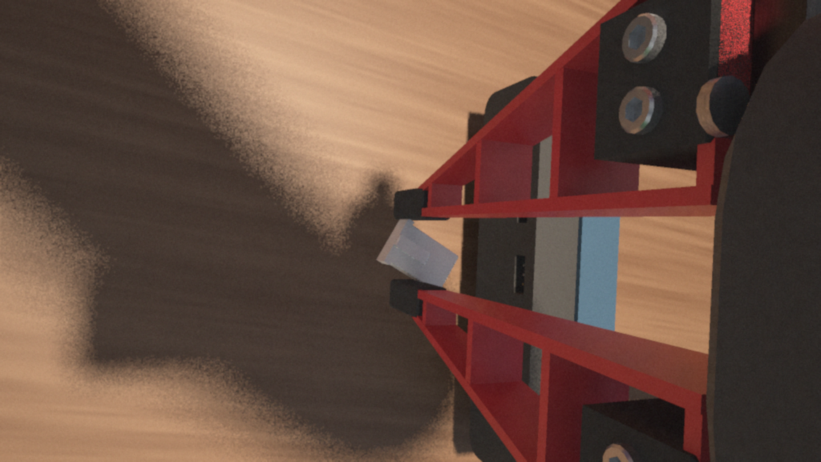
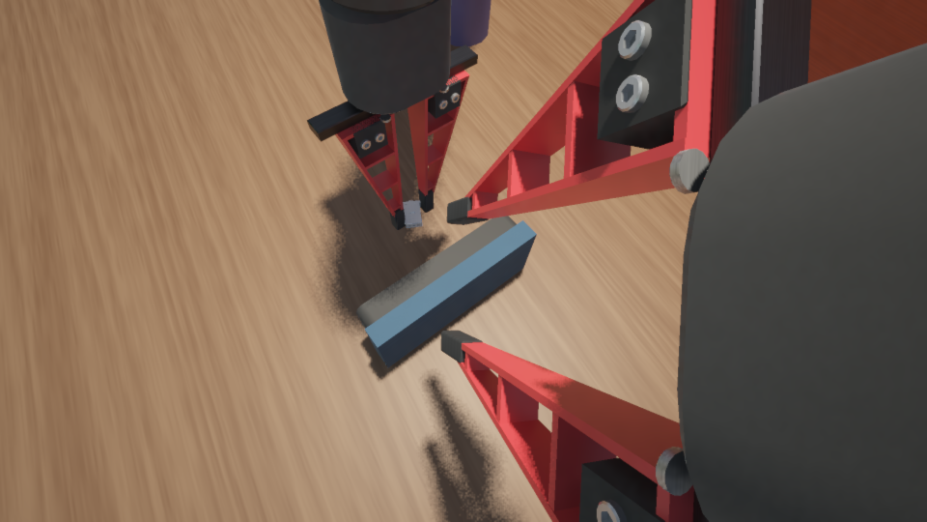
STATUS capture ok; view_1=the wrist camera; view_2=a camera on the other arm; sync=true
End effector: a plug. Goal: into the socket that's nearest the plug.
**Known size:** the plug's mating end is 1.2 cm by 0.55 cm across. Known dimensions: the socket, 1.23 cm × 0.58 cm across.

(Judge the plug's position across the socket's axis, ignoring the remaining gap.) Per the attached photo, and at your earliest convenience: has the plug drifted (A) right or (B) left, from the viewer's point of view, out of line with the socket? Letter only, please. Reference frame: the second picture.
A
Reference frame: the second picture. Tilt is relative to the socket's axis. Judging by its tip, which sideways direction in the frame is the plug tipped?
Left
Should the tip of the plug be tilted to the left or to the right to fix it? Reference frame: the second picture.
The tip should be tilted to the right.
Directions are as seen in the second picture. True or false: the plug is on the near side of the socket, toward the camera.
True
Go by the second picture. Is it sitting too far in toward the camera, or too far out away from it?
Too far in toward the camera
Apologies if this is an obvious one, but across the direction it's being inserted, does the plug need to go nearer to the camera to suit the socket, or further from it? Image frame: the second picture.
further
